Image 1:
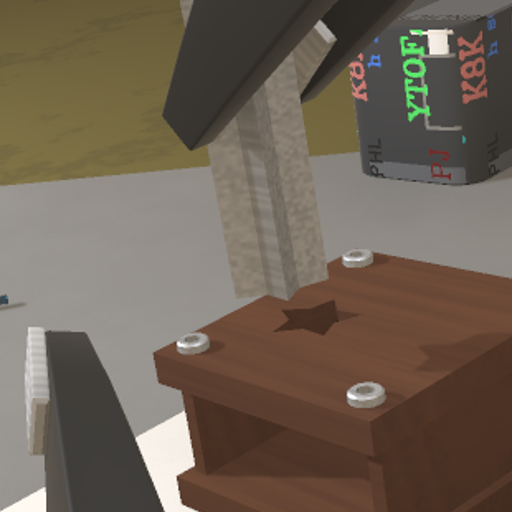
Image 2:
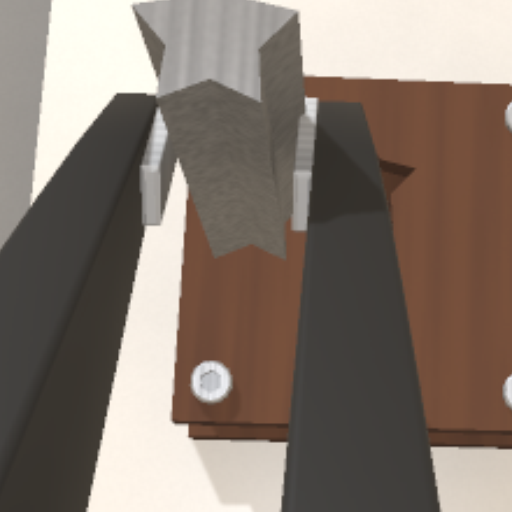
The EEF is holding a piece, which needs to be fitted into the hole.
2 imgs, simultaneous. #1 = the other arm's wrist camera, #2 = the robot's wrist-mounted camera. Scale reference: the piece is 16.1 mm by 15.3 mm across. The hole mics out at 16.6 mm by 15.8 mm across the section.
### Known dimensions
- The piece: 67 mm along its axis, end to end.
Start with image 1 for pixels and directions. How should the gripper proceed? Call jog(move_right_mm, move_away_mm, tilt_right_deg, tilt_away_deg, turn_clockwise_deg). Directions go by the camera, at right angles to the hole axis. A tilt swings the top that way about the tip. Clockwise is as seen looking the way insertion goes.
jog(5.2, 16.4, 1, -1, 0)

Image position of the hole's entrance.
(314, 318)

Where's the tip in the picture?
(279, 283)

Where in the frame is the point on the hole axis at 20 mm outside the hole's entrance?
(300, 217)

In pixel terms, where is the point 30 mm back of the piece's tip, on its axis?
(250, 116)

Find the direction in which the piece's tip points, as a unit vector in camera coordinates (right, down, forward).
[0.23, 0.90, 0.37]

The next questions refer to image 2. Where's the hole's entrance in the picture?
(360, 183)

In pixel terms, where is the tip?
(253, 211)

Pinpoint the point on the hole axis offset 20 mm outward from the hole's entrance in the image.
(364, 147)

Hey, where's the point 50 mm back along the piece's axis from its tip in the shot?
(226, 92)

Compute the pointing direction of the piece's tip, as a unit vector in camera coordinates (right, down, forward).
[-0.04, 0.31, 0.95]

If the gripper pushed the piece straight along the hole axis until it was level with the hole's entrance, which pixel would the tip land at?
(258, 233)

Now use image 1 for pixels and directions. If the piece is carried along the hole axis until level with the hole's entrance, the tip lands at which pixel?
(290, 358)
